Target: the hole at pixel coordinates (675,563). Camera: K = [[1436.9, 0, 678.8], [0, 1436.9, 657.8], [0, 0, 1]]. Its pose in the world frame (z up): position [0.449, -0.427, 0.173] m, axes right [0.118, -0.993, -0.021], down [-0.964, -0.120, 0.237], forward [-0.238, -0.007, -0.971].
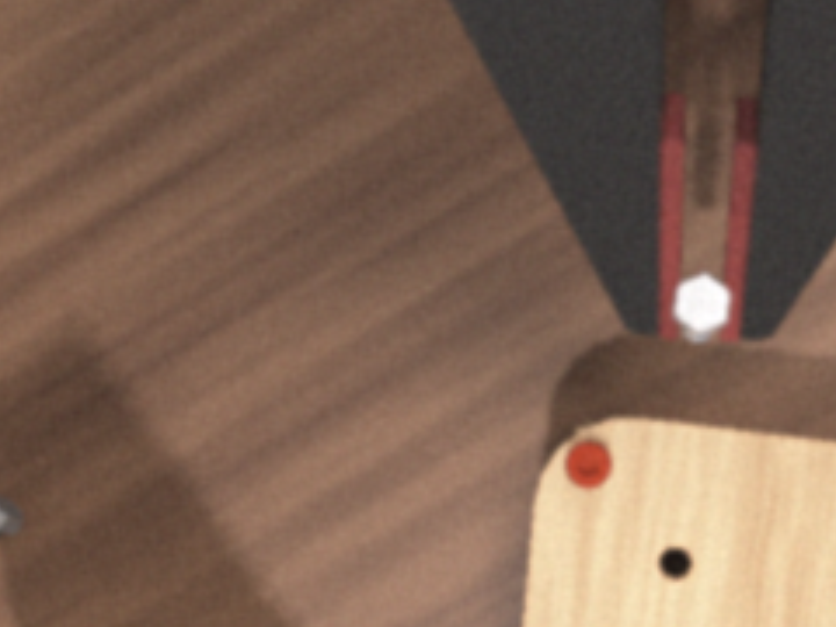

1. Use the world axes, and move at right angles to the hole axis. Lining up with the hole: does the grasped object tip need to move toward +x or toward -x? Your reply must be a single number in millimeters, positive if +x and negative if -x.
-26
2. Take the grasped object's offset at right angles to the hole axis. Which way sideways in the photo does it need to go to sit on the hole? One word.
left
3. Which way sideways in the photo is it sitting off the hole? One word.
right
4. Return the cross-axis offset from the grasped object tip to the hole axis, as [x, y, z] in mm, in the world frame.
[-26.0, -0.5, 0.0]
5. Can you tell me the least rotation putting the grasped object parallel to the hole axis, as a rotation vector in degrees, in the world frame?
[-1, -6, 0]
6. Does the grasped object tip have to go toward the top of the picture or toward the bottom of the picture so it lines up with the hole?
down
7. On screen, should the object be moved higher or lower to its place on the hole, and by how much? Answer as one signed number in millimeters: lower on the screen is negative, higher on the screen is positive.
-26 mm
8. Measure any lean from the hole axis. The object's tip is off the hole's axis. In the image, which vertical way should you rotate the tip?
Up
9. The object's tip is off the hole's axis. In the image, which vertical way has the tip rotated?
Down
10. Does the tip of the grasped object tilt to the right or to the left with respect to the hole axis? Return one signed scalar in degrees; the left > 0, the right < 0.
1
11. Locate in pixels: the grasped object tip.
(698, 327)
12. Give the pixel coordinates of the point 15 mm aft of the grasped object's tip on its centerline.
(700, 312)
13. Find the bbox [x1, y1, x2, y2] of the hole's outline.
[657, 546, 692, 581]
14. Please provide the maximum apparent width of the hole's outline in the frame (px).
36
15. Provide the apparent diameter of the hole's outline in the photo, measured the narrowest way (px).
35
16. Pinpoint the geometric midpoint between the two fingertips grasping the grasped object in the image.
(700, 319)
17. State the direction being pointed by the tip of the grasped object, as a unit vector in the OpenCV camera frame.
[0.00, -0.13, 0.99]
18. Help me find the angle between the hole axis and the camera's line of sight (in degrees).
10
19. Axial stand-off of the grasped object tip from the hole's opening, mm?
Hard to tell from nearly end-on: probably 0 to 12 mm. A side view would help.
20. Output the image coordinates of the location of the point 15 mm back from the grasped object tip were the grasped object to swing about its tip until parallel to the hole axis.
(696, 330)
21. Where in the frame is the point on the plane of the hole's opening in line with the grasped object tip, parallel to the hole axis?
(698, 326)
